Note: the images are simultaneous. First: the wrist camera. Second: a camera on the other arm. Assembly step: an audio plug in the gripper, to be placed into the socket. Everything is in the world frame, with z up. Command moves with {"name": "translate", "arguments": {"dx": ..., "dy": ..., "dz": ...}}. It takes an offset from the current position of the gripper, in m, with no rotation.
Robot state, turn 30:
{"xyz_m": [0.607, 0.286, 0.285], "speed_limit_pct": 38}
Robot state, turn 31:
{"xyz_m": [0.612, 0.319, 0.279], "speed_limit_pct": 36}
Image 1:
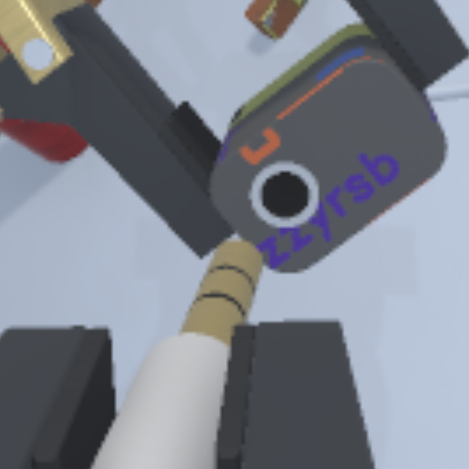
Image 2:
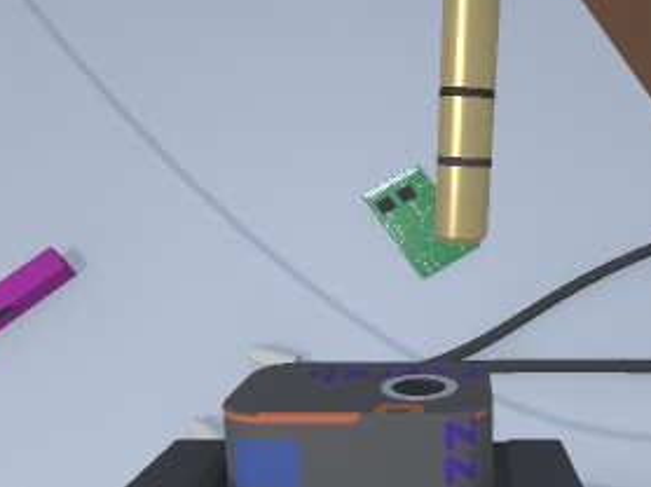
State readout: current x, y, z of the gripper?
[0.612, 0.319, 0.279]

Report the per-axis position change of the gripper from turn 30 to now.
[0.005, 0.033, -0.006]
